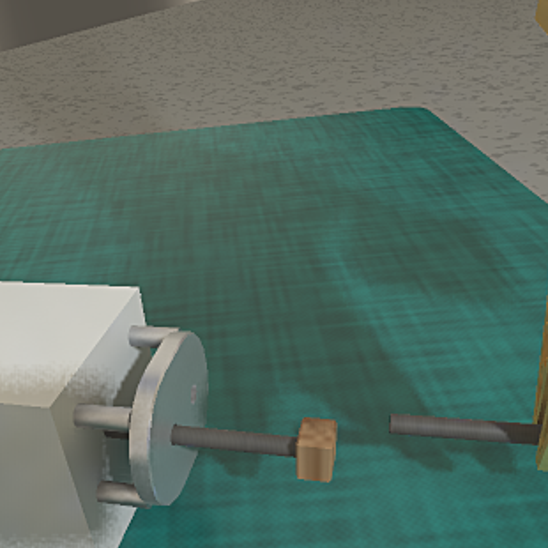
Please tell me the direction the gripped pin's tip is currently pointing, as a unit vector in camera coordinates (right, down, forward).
[-0.97, -0.08, 0.22]
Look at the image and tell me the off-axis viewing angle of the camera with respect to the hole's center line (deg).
73
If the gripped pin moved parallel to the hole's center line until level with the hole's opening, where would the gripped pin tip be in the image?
(188, 405)
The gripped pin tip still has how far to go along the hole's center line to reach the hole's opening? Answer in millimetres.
45 mm
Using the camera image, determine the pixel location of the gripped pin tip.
(389, 423)
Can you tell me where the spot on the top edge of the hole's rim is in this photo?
(194, 384)
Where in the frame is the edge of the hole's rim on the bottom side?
(192, 404)
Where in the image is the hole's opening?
(193, 394)
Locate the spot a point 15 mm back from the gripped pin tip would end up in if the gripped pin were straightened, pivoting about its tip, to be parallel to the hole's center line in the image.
(464, 430)
